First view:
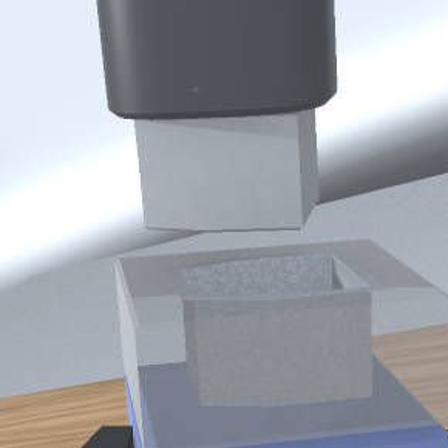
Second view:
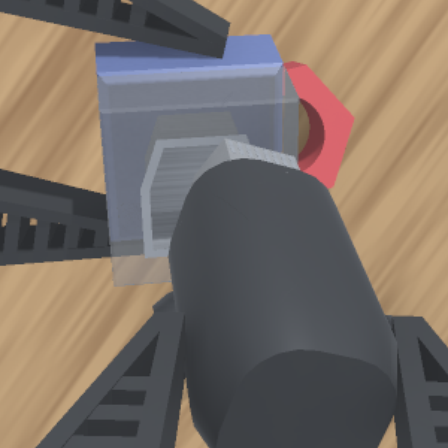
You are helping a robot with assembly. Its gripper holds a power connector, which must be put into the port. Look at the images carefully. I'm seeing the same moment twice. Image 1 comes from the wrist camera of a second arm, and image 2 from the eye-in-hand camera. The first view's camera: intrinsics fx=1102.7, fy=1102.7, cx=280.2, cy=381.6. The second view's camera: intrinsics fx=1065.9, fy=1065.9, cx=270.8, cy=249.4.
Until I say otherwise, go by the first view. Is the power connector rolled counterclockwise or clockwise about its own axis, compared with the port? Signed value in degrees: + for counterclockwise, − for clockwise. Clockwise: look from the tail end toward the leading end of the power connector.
-20
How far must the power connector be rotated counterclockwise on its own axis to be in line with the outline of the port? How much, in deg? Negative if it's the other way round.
20
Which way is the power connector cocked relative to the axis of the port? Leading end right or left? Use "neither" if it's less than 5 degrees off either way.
neither
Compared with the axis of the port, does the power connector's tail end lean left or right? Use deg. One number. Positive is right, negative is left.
-1
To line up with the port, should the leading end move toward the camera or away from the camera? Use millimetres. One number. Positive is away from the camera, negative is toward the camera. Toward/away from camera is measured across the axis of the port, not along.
-3.8
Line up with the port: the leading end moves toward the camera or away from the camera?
Toward
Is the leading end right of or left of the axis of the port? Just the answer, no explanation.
Left
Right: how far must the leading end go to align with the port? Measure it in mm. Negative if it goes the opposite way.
2.9
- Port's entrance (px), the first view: (269, 275)
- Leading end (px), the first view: (233, 217)
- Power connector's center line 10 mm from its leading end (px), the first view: (225, 101)
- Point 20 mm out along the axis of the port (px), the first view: (260, 35)
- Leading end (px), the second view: (240, 196)
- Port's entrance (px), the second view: (203, 197)
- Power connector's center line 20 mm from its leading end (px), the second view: (265, 281)
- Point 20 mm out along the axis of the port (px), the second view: (222, 283)
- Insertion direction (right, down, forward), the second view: [-0.16, -0.52, 0.84]
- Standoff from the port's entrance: 4.6 mm
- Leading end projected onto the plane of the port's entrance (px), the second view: (235, 179)
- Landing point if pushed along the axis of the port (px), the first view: (236, 267)
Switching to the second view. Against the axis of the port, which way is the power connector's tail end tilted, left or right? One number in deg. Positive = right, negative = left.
0
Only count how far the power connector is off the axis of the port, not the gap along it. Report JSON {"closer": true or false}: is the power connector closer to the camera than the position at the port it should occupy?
{"closer": true}
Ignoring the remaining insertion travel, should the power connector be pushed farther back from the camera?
Yes.
